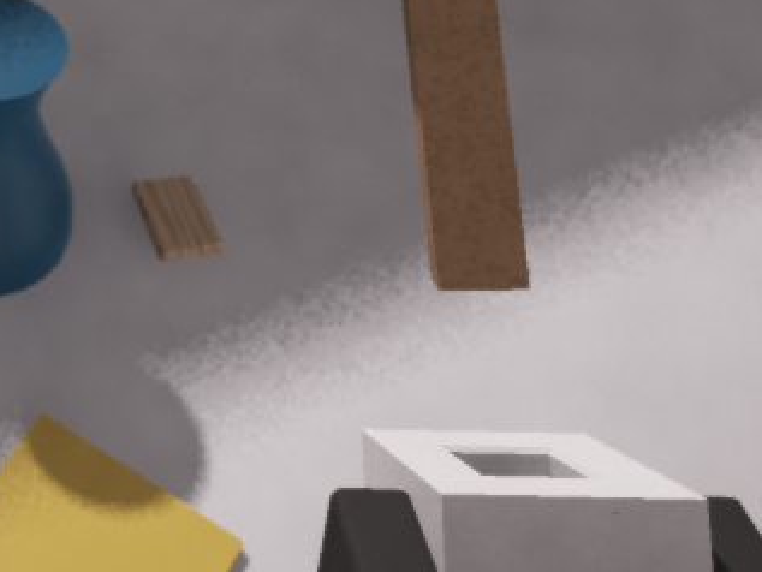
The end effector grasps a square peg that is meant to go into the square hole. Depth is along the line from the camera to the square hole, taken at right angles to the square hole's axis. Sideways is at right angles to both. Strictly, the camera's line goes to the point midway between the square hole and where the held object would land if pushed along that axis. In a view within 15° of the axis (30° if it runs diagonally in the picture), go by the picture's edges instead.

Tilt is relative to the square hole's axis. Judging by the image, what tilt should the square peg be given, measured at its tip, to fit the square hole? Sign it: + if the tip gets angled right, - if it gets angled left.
-3°
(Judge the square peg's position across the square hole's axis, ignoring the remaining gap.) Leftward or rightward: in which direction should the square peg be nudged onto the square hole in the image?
Rightward
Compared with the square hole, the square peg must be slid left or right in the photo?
Right
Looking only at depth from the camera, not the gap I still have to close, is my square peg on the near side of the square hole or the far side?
It's on the far side.
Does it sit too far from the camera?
Yes.
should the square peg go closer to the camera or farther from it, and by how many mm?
closer to the camera, 31.4 mm
